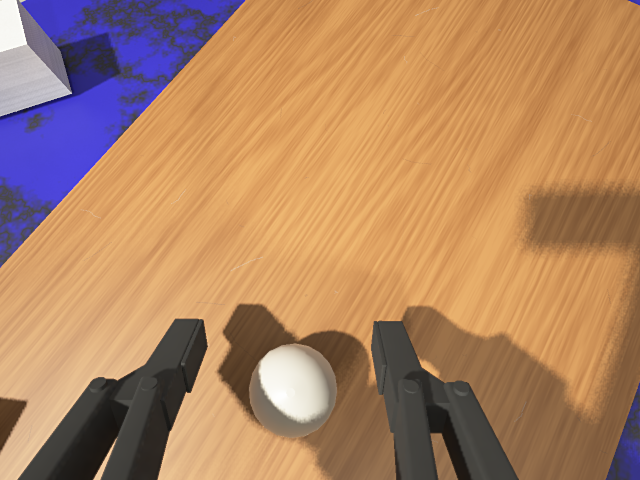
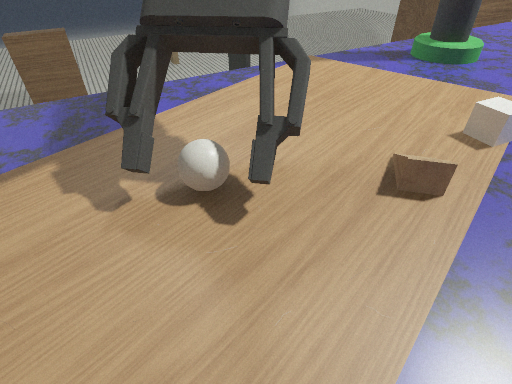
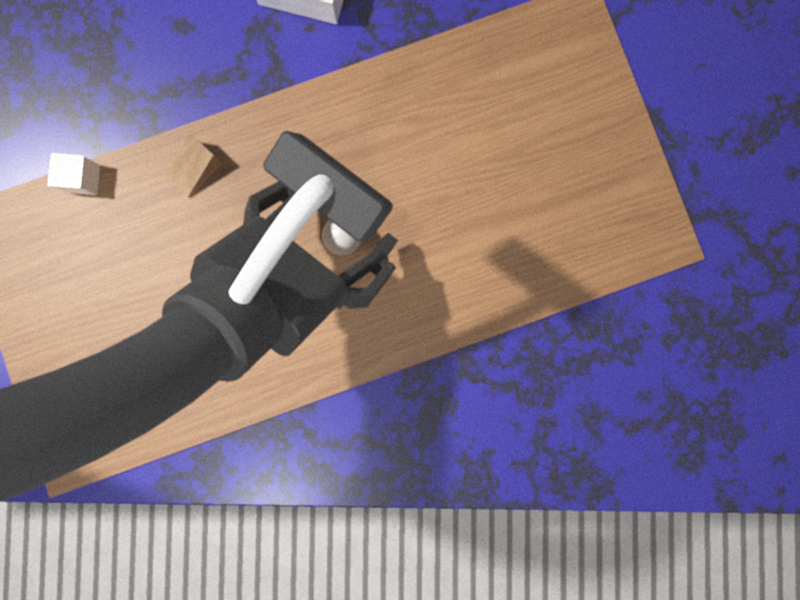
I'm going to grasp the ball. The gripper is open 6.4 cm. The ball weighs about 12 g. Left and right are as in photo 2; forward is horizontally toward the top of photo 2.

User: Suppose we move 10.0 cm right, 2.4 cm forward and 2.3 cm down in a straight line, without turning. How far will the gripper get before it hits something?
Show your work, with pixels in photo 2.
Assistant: Path of the gripper's tip: (195, 176) to (351, 182)
Height above the table: 2.2 cm to -0.1 cm
After 1.6 cm, a finger hits the ball at (177, 164).
Answer: About 1.6 cm
